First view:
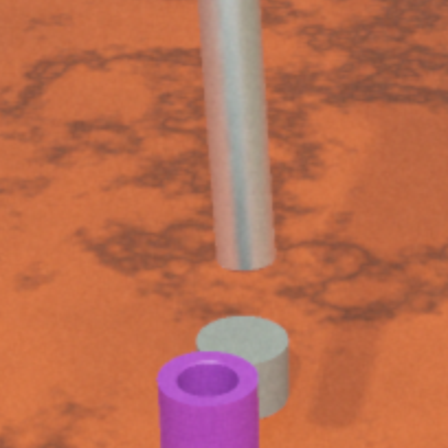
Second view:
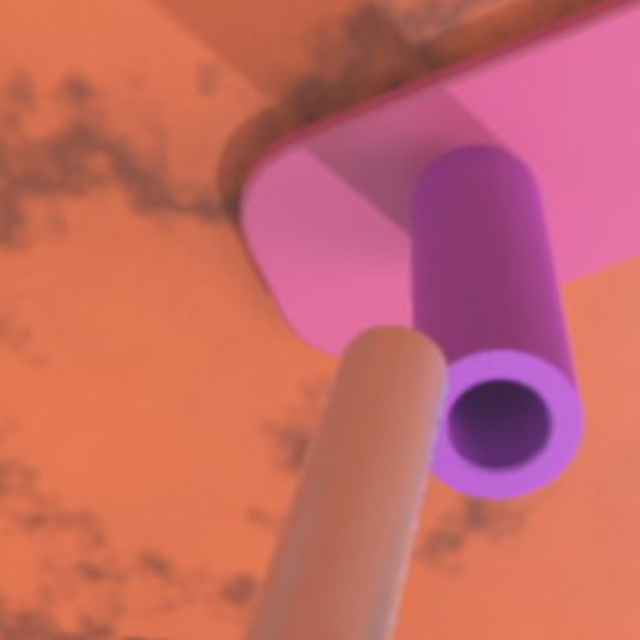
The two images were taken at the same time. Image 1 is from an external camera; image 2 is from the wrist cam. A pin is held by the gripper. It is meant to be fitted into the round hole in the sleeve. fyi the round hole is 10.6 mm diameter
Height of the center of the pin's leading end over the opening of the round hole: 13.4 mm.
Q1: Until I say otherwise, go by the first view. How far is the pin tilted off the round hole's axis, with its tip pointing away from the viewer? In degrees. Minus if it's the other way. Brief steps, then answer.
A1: If it were straight, the pin would be seen about 60° from end-on
It's seen about 67° from end-on
Its back end leans 67 - 60 = 7° away from the viewer, so its tip points toward the viewer
=> -7
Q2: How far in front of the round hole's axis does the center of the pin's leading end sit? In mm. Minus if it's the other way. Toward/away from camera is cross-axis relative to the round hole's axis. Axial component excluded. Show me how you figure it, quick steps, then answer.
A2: The first view: tip at (246, 263), round hole at (207, 378)
The second view: tip at (394, 371), round hole at (497, 426)
Let g be the gap along the axis, d the offset away from the first view's camera, and s the offset to the right in the first view
s ≈ 7.0 mm
In the first view it looks 19.6 mm out along the axis: 0.84 g + 0.54 d - 0.01 s = 19.6
In the second view it looks -8.9 mm across the axis (right is positive): -0.83 d + 0.56 s = -8.9
Solving: g = 13.5 mm, d = 15.4 mm
=> -15.4
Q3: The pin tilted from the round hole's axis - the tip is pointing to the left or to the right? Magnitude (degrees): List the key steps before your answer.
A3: Tip at (246, 263)
30 mm back along its center line: (235, 94)
If it were straight, that would be at (244, 102)
The difference has a component of 8.6 px to the left
At about 6.09 px/mm, that's 8.6 / 6.09 = 1.4 mm
Its back end leans asin(1.4 / 30) = 3° that way, so its tip points to the right
=> 3° right
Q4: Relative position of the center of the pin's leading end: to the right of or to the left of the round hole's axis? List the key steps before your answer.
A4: Tip at (246, 263), round hole at (207, 378)
Gap along the axis ≈ 13.4 mm
Pushed straight in, it lands at (247, 329)
Its miss has a component of 40.7 px to the right
Scale that way ≈ 5.77 px/mm
Offset = 40.7 / 5.77 = 7.1 mm
=> right
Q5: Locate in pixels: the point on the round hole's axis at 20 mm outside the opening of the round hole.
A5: (204, 275)
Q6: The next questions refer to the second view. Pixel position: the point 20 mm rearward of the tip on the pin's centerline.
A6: (362, 480)
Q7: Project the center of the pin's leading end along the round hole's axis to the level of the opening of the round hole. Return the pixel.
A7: (394, 308)
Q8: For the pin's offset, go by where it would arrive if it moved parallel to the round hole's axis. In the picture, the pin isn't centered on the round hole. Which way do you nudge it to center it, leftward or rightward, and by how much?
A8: Rightward, 9.7 mm
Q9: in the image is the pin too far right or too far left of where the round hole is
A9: too far left
